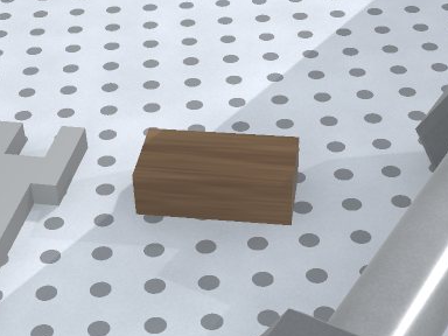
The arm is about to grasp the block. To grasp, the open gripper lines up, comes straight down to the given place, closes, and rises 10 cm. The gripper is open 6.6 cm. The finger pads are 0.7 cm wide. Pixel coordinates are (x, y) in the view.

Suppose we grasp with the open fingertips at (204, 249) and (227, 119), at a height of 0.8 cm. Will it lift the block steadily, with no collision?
Yes
